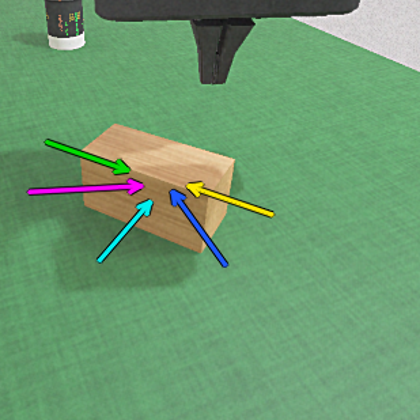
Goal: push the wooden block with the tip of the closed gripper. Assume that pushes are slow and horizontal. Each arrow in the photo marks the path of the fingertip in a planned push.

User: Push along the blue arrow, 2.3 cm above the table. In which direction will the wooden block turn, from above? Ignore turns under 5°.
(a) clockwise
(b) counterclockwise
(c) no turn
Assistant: b
